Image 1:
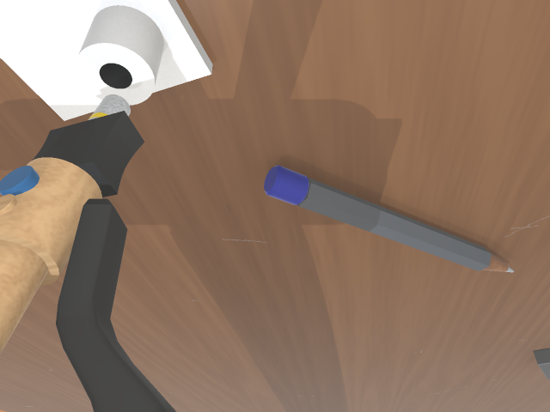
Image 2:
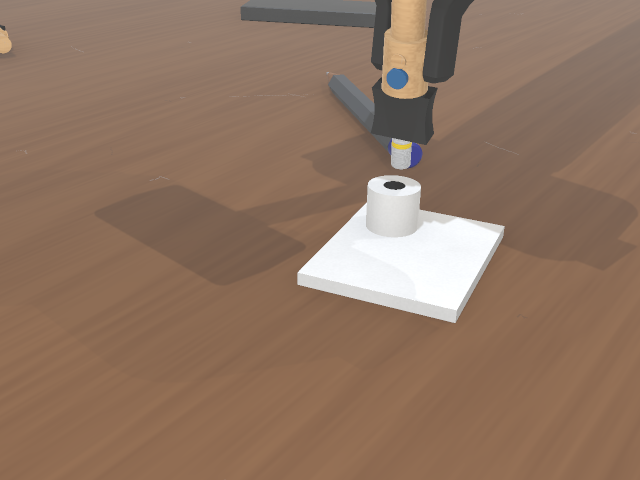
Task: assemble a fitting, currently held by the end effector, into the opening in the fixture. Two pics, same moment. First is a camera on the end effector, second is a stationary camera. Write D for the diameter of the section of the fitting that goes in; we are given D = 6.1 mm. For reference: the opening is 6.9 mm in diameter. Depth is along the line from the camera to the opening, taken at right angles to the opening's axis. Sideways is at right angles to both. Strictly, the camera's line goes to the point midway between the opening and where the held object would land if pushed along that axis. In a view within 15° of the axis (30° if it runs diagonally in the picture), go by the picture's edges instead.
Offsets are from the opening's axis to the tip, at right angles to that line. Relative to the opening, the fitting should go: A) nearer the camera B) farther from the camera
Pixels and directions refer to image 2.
A

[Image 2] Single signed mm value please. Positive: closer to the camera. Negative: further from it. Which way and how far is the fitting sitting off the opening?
-2.8

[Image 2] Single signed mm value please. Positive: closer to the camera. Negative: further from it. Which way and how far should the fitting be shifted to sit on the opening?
2.8

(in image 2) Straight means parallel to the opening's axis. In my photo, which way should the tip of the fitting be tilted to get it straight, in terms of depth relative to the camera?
Toward the camera

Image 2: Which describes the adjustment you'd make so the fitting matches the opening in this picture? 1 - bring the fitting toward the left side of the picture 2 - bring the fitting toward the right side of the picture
1
